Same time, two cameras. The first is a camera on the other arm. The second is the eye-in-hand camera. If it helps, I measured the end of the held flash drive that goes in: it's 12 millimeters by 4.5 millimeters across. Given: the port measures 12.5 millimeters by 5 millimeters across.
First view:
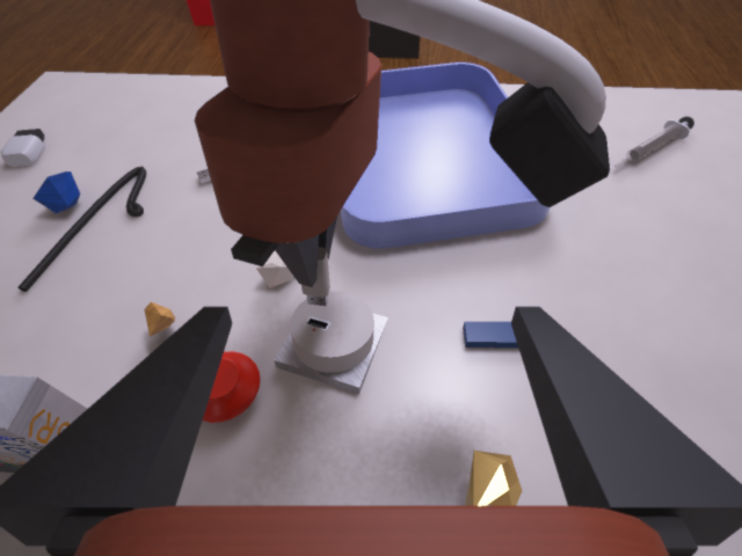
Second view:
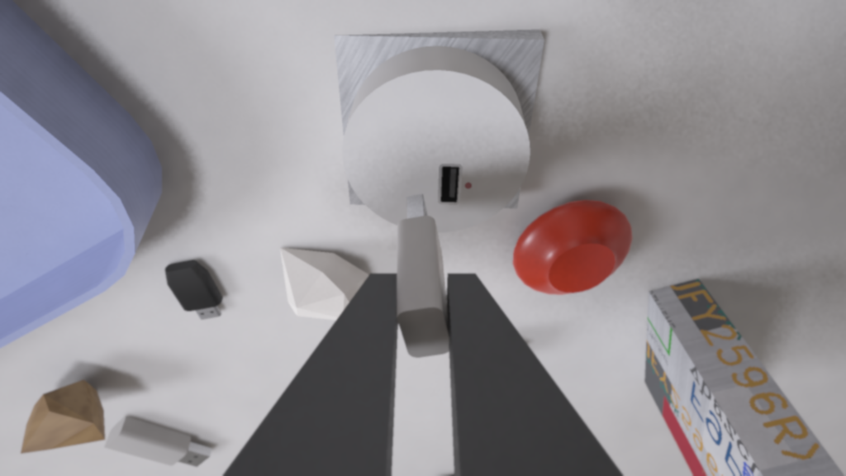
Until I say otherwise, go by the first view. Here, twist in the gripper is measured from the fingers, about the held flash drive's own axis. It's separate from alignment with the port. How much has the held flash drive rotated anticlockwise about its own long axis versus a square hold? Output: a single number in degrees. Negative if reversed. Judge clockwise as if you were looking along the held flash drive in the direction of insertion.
10.5
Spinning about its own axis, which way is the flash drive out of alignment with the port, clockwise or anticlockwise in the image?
It's out anticlockwise.
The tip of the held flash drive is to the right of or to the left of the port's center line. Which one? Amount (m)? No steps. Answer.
0.0014 m right
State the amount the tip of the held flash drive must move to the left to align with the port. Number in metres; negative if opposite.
0.0014
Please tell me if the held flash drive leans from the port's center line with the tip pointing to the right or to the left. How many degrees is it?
0.9 degrees right
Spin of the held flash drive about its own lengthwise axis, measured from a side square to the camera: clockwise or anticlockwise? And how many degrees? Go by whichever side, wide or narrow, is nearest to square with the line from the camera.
18.3 degrees clockwise
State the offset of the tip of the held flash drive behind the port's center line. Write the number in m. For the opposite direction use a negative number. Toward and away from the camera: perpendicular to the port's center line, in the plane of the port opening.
0.0090
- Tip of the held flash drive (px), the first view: [317, 302]
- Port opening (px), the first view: [317, 323]
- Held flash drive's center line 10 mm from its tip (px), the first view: [316, 292]
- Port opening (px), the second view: [449, 184]
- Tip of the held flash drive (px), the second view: [418, 212]
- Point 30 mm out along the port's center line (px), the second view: [451, 254]
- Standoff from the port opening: 0.0092 m
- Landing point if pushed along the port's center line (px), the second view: [419, 192]
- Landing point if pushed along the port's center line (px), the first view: [318, 312]
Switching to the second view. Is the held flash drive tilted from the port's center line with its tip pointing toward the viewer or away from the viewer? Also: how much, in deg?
0.7 degrees away
